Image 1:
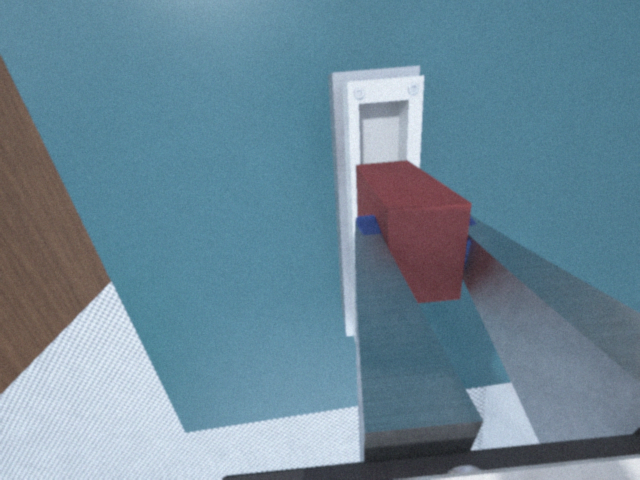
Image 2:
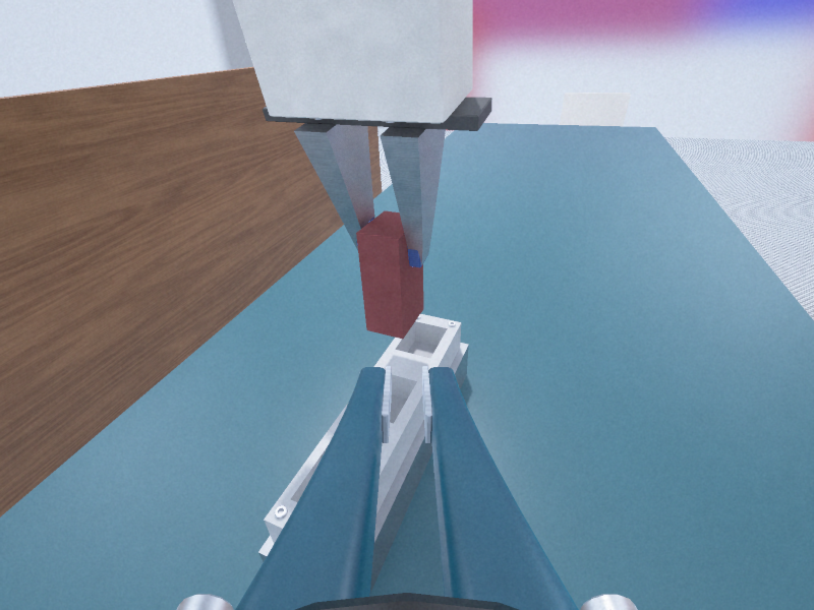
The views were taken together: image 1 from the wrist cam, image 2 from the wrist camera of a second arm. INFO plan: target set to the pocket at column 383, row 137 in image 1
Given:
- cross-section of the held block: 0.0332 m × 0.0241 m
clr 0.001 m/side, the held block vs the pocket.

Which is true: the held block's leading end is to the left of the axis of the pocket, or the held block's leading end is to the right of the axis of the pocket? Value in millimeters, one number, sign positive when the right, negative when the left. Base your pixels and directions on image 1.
-6.1

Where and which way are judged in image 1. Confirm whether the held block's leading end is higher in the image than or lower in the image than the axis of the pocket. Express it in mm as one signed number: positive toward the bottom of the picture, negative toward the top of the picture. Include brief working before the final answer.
Tip at [381, 196], pocket at [383, 137]
Gap along the axis ≈ 29.7 mm
Pushed straight in, it lands at [369, 181]
Its miss has a component of 43.9 px toward the bottom of the picture
Scale that way ≈ 1.85 px/mm
Offset = 43.9 / 1.85 = 23.7 mm
So: 23.7

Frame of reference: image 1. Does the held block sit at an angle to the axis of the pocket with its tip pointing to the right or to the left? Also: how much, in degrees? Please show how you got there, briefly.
Tip at [381, 196]
50 mm back along its center line: [413, 239]
If it were straight, that would be at [413, 239]
The difference has a component of 0.0 px to the right
At about 2.85 px/mm, that's 0.0 / 2.85 = 0.0 mm
Its back end leans asin(0.0 / 50) = 0° that way
So: 0°
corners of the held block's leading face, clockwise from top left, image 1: [356, 165], [406, 160], [404, 225], [358, 229]
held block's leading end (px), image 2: [396, 320]
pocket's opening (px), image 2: [422, 338]
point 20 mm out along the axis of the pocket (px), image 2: [421, 315]
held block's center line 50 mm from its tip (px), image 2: [392, 247]
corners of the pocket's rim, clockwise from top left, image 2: [414, 321], [447, 328], [430, 358], [394, 349]
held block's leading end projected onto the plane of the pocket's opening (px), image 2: [398, 356]
